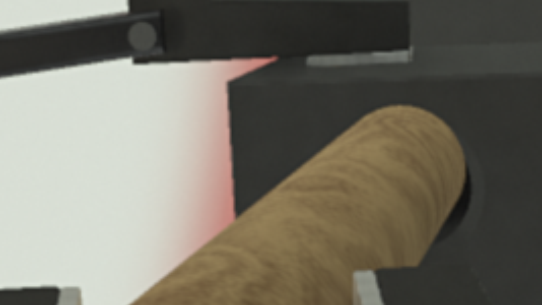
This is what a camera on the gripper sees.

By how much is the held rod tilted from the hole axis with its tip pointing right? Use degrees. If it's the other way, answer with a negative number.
1
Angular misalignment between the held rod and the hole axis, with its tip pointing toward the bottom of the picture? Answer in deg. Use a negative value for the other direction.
0
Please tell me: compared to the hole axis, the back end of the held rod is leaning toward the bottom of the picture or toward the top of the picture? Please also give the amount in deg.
0 degrees
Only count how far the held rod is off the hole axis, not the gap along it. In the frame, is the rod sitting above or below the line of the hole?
Above
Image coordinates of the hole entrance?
(403, 191)
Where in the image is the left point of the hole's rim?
(339, 185)
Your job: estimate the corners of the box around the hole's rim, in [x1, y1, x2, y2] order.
[339, 126, 469, 253]
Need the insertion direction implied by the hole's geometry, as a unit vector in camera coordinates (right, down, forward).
[0.35, -0.28, 0.90]
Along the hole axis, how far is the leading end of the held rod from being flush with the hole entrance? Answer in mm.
11.9 mm
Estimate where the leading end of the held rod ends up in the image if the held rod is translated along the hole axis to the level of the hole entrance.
(413, 152)
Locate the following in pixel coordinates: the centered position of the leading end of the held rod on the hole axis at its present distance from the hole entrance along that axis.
(389, 210)
